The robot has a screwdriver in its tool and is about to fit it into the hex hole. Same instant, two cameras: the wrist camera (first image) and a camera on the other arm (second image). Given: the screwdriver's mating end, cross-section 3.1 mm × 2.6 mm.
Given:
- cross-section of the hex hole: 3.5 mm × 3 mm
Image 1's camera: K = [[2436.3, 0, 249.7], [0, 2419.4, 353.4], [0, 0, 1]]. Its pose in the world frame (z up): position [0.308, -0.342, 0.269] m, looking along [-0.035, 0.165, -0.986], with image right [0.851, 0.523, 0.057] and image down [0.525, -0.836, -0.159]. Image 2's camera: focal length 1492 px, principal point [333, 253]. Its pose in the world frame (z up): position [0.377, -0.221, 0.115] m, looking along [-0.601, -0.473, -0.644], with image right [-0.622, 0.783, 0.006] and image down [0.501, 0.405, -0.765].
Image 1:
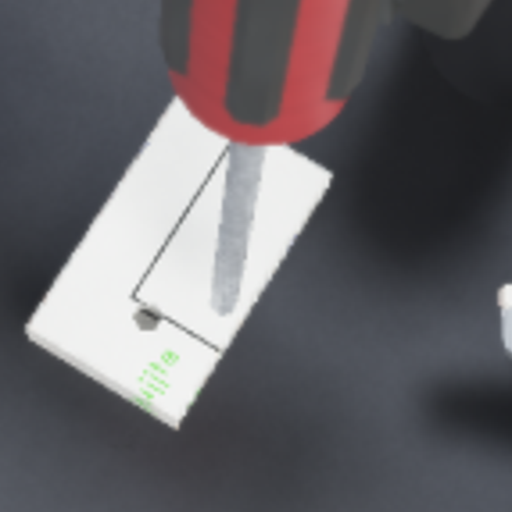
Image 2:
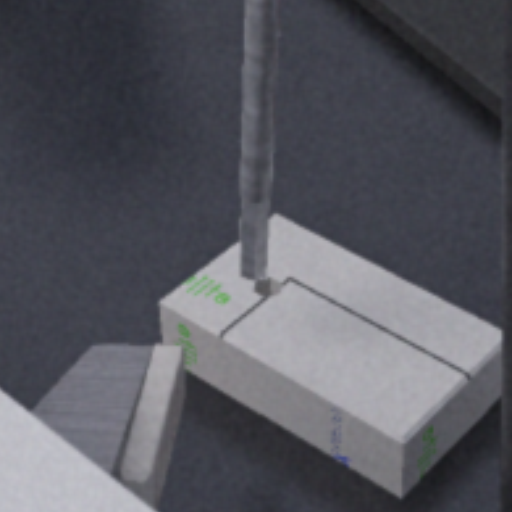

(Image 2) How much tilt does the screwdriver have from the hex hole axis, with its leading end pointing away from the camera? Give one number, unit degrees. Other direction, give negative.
0
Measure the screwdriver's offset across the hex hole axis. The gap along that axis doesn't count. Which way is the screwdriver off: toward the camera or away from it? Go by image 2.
Toward the camera, 7.7 mm.
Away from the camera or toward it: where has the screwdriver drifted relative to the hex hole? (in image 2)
Toward it
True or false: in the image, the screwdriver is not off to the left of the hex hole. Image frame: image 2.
False
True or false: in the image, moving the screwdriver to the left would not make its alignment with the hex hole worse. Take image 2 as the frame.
False
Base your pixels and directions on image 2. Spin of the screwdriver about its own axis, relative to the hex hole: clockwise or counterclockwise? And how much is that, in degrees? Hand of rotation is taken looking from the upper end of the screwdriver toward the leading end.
Can't tell exactly from this view: probably between 7 deg counterclockwise and 37 deg counterclockwise. A closer look or another angle would help.
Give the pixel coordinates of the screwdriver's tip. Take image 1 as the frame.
[223, 303]
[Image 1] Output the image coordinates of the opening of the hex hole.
[147, 316]
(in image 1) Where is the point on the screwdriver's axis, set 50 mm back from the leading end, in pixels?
[244, 167]
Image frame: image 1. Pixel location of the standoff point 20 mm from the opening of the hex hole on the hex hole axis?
[150, 282]
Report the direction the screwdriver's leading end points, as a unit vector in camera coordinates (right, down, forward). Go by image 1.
[-0.05, 0.21, 0.98]
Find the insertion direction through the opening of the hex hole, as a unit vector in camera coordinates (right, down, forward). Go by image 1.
[-0.06, 0.16, 0.99]
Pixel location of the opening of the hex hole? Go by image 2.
[267, 287]
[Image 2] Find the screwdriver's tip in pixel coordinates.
[253, 272]
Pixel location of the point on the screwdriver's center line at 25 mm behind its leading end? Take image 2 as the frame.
[260, 59]
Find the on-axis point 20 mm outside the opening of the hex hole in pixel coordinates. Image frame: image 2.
[263, 134]
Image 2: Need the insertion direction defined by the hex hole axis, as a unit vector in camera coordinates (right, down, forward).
[-0.01, 0.76, 0.64]
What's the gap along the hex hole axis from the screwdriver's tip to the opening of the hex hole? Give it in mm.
8.8 mm
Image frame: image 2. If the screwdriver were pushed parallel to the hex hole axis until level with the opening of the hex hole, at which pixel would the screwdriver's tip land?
[255, 337]
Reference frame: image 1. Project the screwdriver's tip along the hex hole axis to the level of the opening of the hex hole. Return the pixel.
[219, 318]
